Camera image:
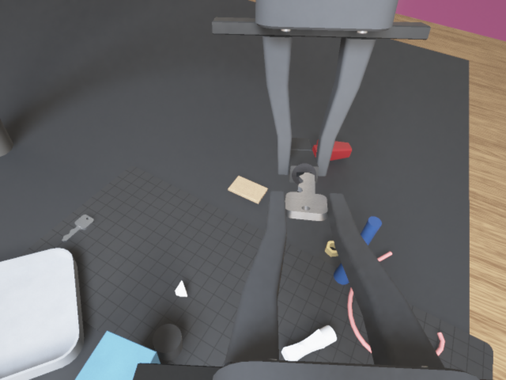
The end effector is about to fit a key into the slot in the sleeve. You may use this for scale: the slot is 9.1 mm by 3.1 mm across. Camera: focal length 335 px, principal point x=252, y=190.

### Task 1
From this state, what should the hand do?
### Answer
Swing the key's back end 7° right and 2° away from the camera, pivoting on its tip. Move the key 1.6 mm left and 3.9 mm away from the camera. Then slide it straight in.
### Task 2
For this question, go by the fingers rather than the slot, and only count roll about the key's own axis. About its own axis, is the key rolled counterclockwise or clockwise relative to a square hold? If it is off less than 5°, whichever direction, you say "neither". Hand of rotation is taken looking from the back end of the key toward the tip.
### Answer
neither
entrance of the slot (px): x=303, y=174
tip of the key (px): x=306, y=174
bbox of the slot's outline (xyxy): [296, 172, 311, 177]
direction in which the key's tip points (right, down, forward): [0.16, -0.43, 0.89]
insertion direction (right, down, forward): [0.04, -0.44, 0.90]
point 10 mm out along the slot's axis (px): x=305, y=181
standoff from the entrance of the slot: 9.7 mm
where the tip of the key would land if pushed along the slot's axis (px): x=305, y=168
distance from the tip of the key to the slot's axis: 4.2 mm
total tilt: 7°
